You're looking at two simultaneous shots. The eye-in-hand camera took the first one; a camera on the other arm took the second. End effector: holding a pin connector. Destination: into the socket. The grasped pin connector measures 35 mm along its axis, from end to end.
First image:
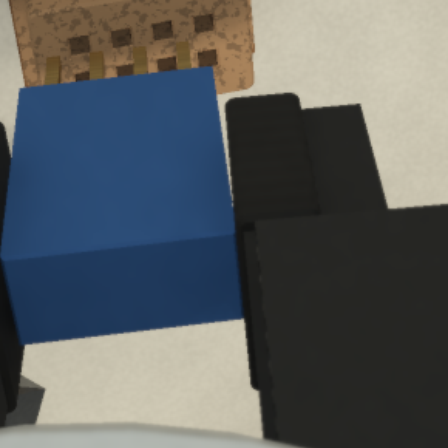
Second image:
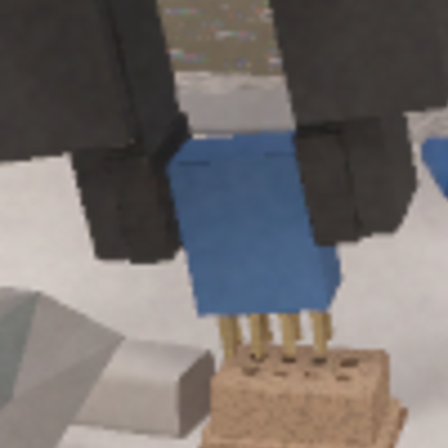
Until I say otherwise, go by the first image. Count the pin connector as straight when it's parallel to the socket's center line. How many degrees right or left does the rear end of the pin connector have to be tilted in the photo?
6° right.
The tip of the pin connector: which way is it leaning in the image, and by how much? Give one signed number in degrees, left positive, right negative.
-6°
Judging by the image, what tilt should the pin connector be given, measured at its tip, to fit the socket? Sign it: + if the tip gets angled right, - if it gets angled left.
-6°
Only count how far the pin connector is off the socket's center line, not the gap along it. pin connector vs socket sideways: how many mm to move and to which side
3.3 mm, right
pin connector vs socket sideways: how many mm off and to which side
3.3 mm, left
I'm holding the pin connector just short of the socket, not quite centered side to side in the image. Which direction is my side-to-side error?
Leftward.
